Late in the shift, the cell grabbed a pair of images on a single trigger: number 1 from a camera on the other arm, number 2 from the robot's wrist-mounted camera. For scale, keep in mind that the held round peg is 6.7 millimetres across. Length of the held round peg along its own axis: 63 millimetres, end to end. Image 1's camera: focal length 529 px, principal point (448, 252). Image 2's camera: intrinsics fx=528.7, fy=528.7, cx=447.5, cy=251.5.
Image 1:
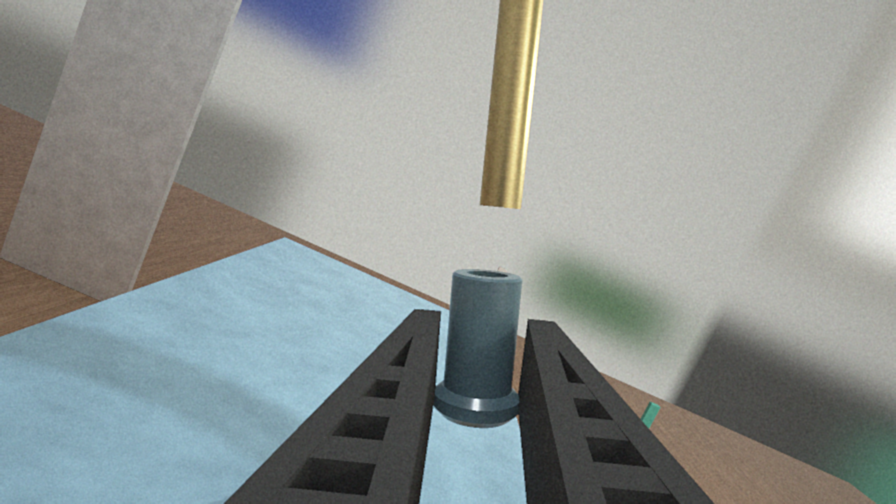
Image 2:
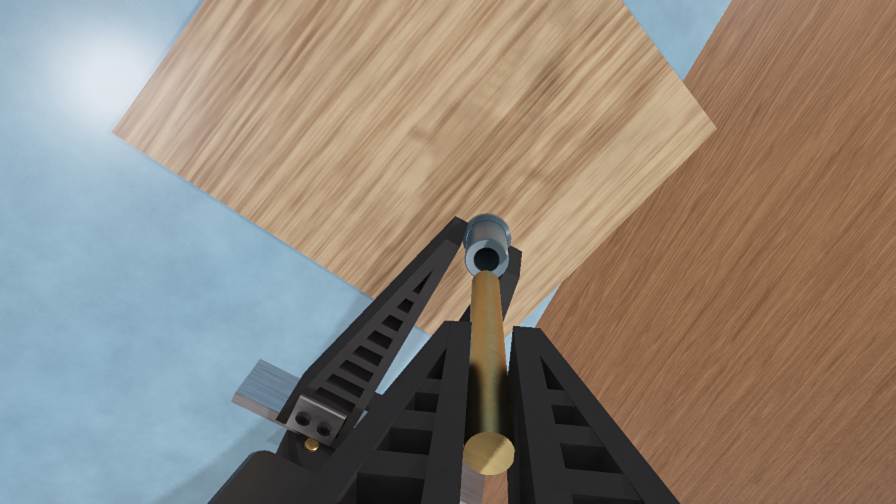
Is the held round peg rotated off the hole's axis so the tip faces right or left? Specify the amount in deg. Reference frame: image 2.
left, 1 degree
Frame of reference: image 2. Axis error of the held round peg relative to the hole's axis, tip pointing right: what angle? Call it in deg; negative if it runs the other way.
-1
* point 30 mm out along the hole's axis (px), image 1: (504, 89)
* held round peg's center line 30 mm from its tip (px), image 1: (520, 13)
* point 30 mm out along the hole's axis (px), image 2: (486, 304)
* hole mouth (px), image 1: (487, 274)
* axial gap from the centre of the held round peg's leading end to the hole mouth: 11 mm
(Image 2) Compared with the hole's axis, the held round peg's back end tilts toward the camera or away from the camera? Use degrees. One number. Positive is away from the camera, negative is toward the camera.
0
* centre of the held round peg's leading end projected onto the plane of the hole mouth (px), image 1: (493, 276)
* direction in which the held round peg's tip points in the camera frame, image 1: [-0.09, 0.99, 0.10]
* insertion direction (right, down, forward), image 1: [-0.08, 0.99, 0.10]
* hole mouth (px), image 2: (486, 259)
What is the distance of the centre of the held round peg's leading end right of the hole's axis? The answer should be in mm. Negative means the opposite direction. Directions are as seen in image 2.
0
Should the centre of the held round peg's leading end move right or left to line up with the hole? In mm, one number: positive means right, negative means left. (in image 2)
0
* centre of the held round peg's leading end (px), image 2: (485, 283)
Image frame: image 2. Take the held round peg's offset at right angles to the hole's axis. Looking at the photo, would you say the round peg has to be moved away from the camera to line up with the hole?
No
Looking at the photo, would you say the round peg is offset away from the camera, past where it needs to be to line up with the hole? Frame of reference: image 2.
Yes
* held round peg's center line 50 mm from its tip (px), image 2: (487, 398)
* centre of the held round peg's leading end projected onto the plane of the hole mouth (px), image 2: (485, 268)
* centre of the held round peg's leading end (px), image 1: (500, 207)
